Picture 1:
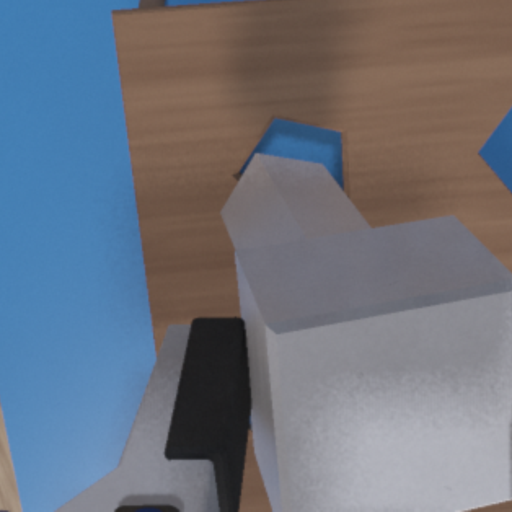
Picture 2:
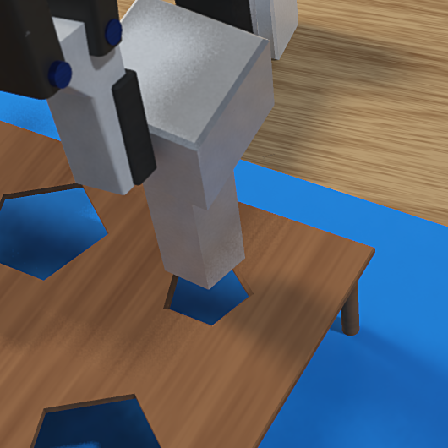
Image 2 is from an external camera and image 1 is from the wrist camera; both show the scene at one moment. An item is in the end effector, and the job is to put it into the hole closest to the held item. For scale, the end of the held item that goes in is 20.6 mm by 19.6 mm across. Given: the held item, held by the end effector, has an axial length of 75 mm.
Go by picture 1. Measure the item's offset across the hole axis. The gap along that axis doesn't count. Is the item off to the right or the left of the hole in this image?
The left

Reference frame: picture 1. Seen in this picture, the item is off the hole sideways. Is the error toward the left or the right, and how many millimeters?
Toward the left, 4.4 mm

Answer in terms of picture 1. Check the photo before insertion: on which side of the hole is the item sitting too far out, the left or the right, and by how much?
The left, 4.4 mm

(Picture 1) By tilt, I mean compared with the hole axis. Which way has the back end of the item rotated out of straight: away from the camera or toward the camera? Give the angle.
Toward the camera, 6°

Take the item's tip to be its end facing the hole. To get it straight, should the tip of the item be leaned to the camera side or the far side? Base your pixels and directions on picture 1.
Lean it 6° to the camera side.

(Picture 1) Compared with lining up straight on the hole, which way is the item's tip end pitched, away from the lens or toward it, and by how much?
Away from the lens, 6°

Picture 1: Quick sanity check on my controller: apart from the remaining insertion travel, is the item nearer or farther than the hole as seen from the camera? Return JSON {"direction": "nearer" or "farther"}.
{"direction": "farther"}

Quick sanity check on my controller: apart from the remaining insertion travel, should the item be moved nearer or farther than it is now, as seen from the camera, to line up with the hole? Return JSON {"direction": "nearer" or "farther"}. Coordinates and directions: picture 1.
{"direction": "nearer"}

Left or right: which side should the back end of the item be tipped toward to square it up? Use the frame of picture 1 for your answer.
Left

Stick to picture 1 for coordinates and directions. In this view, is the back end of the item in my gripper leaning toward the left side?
No
